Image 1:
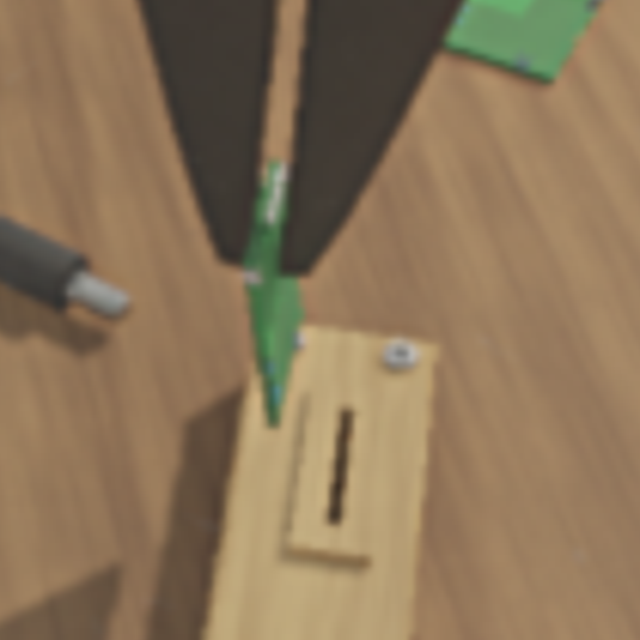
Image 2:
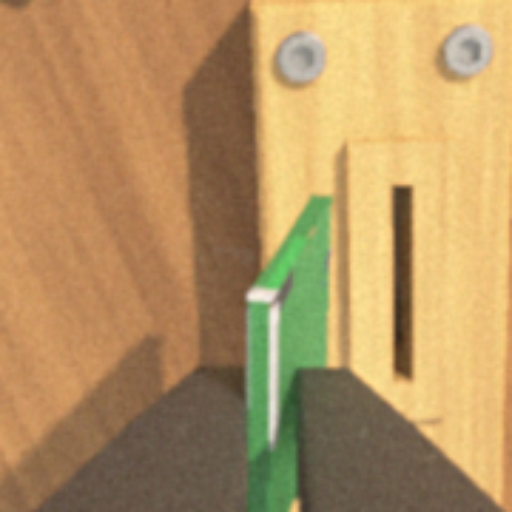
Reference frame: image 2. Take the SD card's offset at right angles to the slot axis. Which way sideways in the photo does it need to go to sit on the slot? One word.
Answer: right
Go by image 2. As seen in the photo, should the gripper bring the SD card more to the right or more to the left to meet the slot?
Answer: It should bring it more to the right.
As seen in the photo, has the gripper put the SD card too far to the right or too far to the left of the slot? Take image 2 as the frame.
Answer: It has put it too far to the left.
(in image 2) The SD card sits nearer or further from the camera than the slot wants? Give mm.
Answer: Nearer, 5 mm.
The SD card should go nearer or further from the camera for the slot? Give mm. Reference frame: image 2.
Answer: Further, 5 mm.
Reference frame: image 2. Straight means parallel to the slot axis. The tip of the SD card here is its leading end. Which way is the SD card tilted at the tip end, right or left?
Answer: Right
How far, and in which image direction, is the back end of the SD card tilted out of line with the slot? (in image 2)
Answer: 10° to the left
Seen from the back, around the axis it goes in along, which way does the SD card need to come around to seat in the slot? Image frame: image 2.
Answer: Counterclockwise
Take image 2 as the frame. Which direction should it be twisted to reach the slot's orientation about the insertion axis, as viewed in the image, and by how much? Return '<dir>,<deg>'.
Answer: counterclockwise,3
